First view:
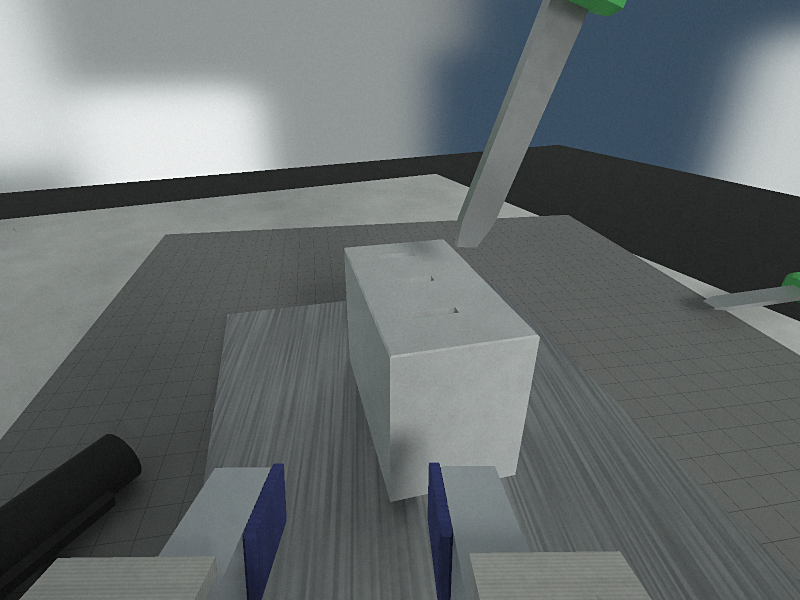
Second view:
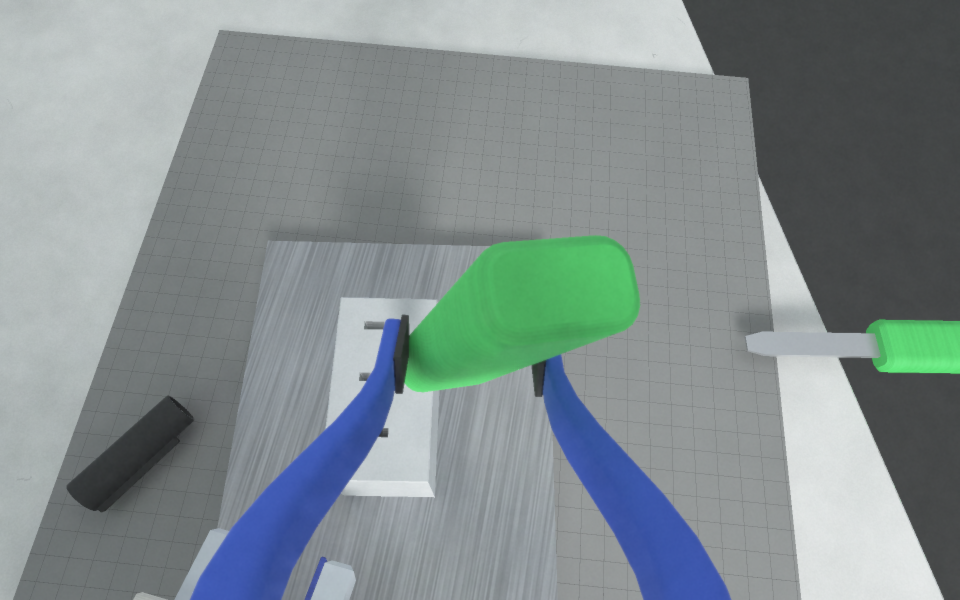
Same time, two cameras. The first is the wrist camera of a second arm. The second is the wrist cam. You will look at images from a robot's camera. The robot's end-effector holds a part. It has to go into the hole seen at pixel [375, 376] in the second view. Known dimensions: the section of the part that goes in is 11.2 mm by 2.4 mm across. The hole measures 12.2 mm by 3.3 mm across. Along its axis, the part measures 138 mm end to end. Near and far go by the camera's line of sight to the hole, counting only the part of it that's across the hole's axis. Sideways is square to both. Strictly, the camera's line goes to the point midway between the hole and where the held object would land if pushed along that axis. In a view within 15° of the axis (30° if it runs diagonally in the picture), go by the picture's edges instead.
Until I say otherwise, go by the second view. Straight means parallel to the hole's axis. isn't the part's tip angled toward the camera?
no
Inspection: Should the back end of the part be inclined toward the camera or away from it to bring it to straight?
The back end should be inclined 14.6° away from the camera.
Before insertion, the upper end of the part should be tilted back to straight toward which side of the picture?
Left
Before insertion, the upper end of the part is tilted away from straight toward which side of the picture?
Right
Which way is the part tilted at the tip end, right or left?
Left
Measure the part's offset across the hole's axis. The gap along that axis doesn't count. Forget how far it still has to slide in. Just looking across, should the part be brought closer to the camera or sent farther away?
farther away
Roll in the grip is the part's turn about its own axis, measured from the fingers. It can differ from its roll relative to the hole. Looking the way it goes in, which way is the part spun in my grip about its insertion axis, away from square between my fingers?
Counterclockwise
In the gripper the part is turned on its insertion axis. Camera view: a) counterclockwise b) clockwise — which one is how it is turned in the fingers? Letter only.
a
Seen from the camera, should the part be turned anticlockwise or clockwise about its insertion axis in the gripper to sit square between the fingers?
Clockwise
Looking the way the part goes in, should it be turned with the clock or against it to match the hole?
With it
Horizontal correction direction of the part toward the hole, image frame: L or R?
L
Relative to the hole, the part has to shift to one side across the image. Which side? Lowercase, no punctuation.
left
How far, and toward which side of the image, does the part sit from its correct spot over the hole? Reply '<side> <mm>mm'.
right 10mm
